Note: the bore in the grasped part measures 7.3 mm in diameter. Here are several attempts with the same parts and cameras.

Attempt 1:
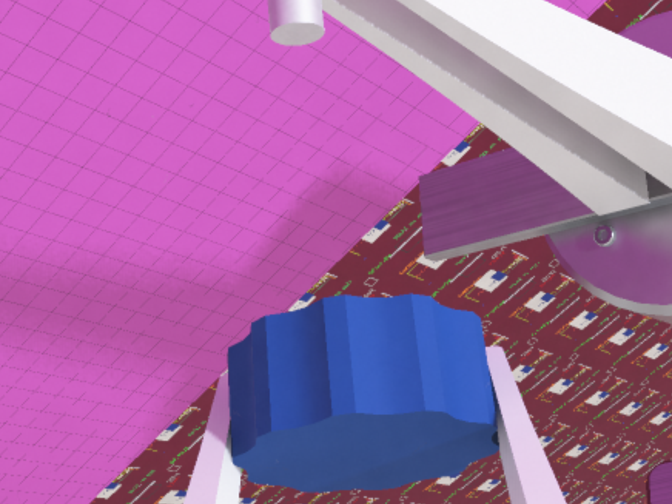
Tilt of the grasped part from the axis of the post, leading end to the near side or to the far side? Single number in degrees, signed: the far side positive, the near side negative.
14

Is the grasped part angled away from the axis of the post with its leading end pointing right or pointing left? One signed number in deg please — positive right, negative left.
0

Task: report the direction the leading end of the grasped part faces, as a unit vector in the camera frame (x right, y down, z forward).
[-0.08, -0.89, 0.46]

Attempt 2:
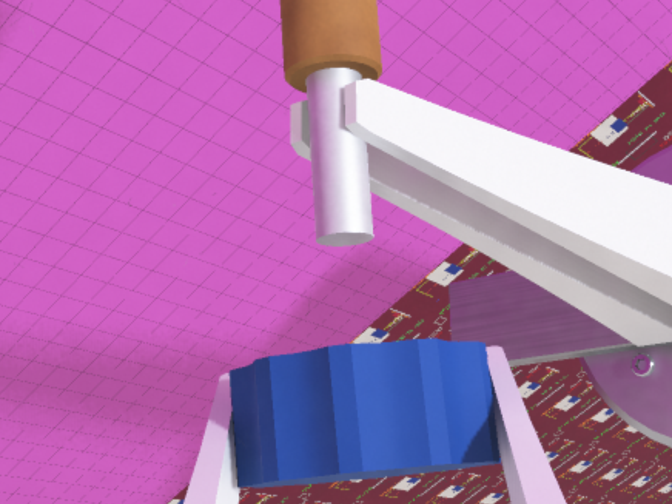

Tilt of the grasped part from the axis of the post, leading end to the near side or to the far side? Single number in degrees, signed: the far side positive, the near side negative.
0

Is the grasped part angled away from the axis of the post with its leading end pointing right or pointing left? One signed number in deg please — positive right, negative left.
-2

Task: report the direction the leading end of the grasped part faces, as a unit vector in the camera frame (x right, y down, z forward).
[-0.09, -0.97, 0.23]

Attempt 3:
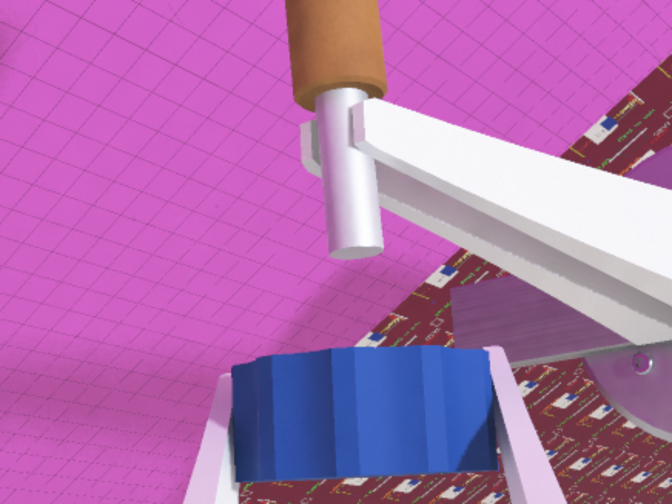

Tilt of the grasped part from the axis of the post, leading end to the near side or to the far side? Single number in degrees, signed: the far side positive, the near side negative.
-1

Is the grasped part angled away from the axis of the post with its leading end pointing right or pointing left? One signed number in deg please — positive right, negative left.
3

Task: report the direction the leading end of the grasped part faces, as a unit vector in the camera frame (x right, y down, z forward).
[-0.05, -0.98, 0.21]

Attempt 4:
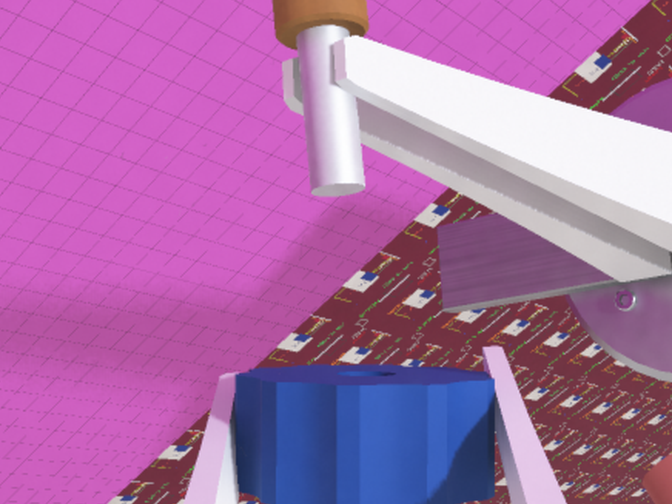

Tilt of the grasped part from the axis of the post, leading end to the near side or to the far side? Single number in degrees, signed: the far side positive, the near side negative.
-8

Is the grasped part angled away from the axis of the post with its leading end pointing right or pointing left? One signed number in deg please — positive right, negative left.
6

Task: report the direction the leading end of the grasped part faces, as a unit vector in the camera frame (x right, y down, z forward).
[0.01, -1.00, 0.03]

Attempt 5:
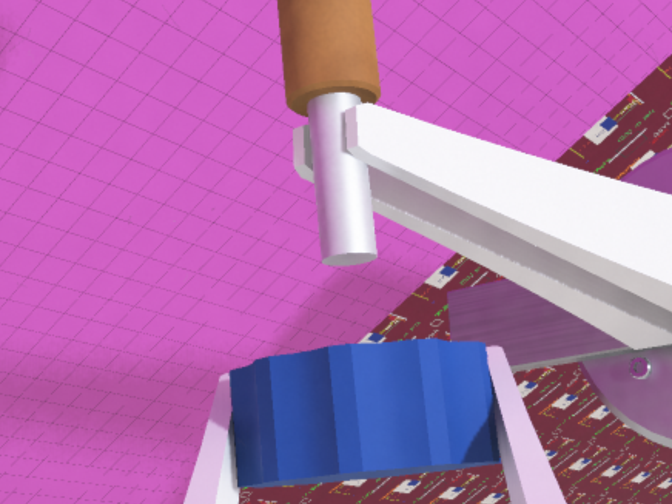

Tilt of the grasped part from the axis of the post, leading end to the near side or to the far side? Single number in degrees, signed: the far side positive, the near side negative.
0

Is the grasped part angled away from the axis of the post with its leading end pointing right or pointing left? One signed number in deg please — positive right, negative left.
0

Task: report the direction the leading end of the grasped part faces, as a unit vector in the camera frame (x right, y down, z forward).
[-0.09, -0.97, 0.23]

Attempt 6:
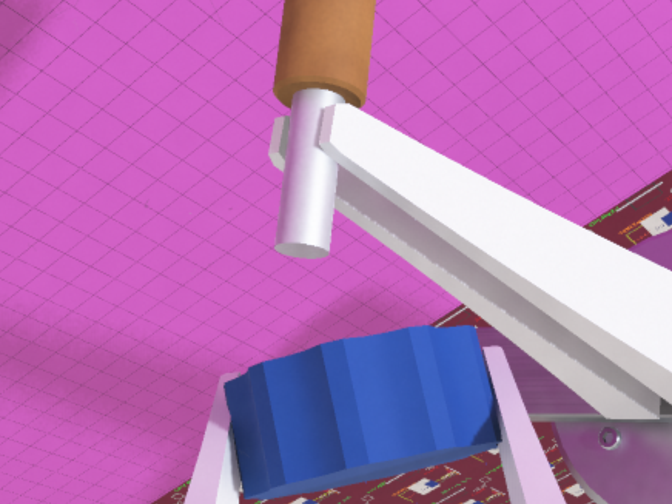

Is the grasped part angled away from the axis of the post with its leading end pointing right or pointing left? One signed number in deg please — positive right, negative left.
-18

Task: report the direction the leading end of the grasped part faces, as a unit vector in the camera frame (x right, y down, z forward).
[-0.21, -0.94, 0.26]

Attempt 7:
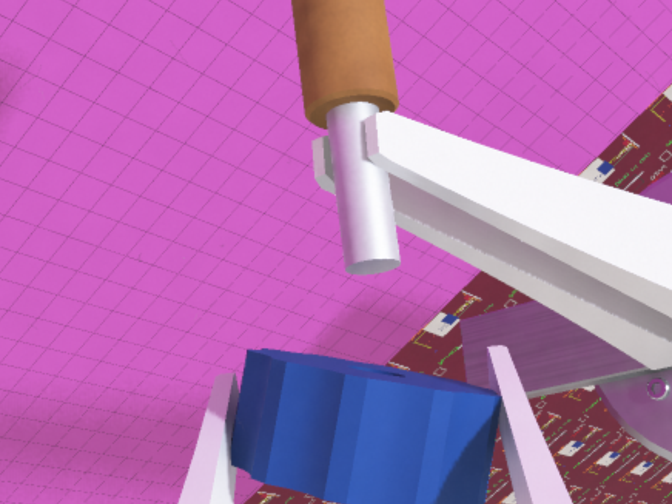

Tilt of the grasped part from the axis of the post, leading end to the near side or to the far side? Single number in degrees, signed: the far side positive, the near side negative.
-13

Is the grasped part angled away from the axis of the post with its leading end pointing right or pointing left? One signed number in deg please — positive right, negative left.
17

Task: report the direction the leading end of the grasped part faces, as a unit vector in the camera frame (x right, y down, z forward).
[0.17, -0.98, 0.04]

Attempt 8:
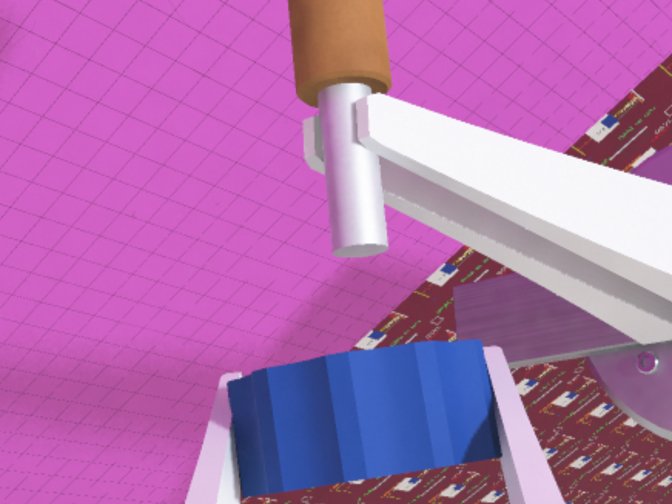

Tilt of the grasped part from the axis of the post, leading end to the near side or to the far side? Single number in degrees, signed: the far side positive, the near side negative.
-2

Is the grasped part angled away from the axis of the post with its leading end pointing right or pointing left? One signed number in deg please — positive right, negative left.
-3

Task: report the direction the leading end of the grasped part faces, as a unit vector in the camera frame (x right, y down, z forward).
[-0.15, -0.97, 0.20]
